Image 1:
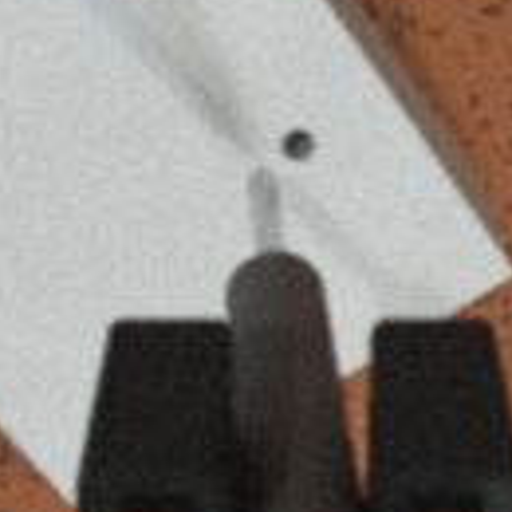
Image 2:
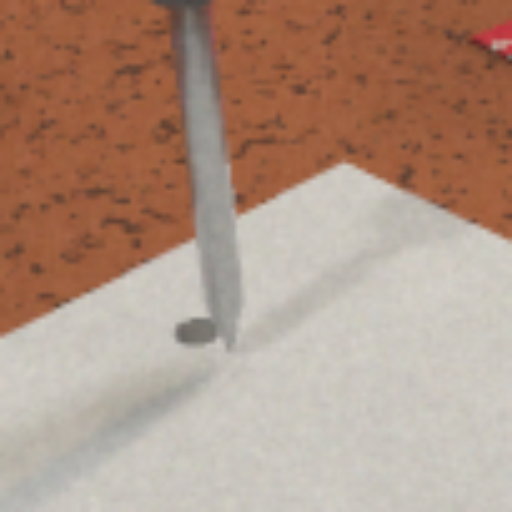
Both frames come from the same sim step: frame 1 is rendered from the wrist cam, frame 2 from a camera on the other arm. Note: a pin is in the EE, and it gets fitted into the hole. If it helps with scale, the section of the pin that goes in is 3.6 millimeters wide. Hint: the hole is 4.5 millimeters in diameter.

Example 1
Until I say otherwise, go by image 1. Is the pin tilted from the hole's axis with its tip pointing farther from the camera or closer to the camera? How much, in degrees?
1.2 deg farther
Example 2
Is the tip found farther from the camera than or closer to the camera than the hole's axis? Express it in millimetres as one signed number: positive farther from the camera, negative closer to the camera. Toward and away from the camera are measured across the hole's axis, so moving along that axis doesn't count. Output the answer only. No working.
+2
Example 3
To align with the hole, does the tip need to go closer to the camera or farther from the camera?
closer
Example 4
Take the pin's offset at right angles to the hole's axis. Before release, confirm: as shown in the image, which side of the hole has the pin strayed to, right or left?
Left
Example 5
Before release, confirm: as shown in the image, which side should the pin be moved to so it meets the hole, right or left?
Right
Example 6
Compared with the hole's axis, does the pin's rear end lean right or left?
right
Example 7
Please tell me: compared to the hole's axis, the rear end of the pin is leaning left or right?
right
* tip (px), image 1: x=260, y=167
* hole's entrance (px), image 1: x=298, y=145
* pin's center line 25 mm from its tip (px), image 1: x=270, y=250
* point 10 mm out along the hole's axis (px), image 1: x=301, y=176
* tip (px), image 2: x=230, y=350
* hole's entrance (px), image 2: x=197, y=331
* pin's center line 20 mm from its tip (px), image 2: x=206, y=152
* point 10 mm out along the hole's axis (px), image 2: x=187, y=240
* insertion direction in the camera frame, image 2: [0.09, 0.77, 0.64]
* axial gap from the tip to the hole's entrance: 1 mm
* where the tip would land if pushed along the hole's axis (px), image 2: x=230, y=357
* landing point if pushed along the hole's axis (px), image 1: x=260, y=164
